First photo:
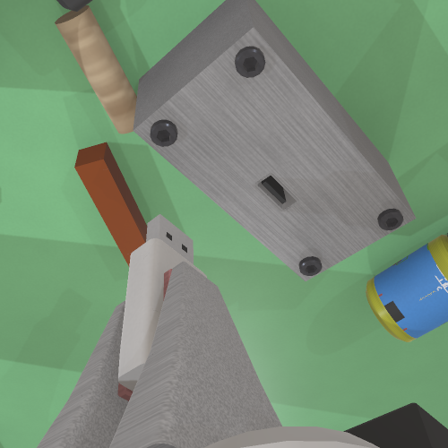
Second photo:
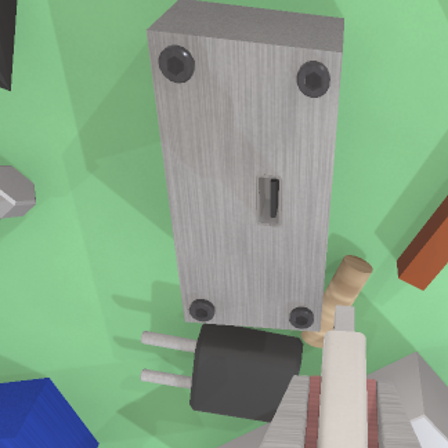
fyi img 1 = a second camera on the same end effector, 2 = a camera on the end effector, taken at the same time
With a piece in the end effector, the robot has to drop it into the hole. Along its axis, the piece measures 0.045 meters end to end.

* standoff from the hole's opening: 18.2 mm
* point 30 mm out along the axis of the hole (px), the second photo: [251, 274]
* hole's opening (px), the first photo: [277, 192]
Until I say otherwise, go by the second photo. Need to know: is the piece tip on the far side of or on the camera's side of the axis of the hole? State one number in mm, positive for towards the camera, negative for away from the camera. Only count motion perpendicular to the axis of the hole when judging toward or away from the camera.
-20.3
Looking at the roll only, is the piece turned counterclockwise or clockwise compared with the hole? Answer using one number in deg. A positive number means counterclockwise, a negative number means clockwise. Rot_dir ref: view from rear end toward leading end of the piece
0
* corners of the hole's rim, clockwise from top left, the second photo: [258, 176], [279, 178], [278, 224], [259, 222]
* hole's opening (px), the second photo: [268, 201]
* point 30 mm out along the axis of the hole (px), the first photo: [294, 270]
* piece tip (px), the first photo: [170, 231]
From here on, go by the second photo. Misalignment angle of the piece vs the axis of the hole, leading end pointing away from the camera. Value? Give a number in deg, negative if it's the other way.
-1
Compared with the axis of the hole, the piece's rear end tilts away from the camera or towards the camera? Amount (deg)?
1° away
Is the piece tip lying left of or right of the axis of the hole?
right
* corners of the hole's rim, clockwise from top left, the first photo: [256, 184], [270, 174], [297, 201], [283, 210]
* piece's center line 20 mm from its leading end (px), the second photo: [341, 385]
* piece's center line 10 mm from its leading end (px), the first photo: [169, 259]
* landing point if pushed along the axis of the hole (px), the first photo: [171, 187]
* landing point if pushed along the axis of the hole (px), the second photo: [344, 279]
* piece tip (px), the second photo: [343, 324]
